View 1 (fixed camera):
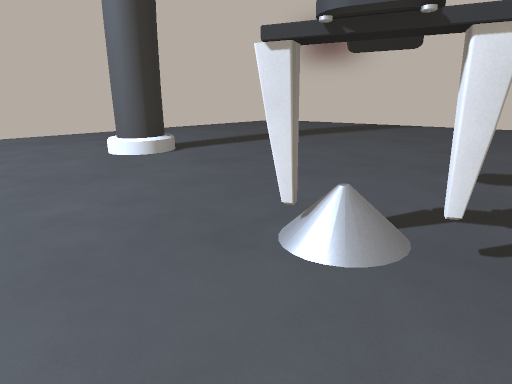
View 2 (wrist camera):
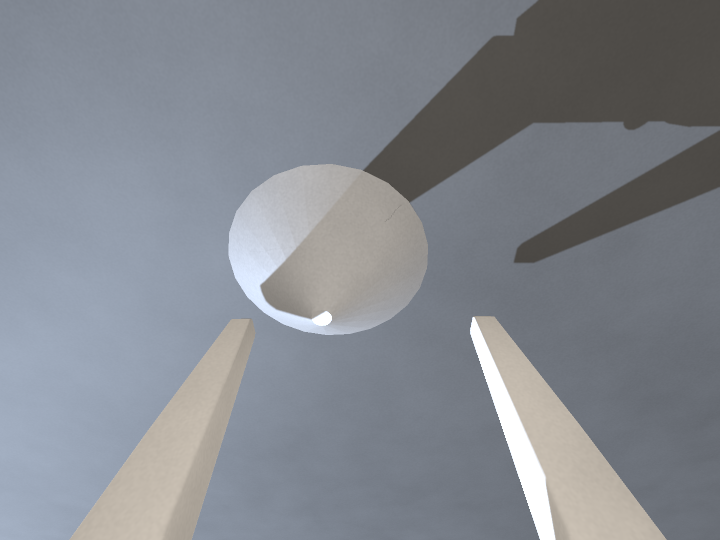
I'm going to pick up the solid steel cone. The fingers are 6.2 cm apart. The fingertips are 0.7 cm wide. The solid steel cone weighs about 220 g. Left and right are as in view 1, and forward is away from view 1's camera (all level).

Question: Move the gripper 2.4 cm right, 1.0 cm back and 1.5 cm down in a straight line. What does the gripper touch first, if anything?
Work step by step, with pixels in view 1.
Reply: Path of the gripper's tip: [364, 209] to [427, 249]
Height above the table: 1.8 cm to 0.4 cm
After 0.9 cm, a finger hits the solid steel cone at [312, 211].
Answer: The solid steel cone
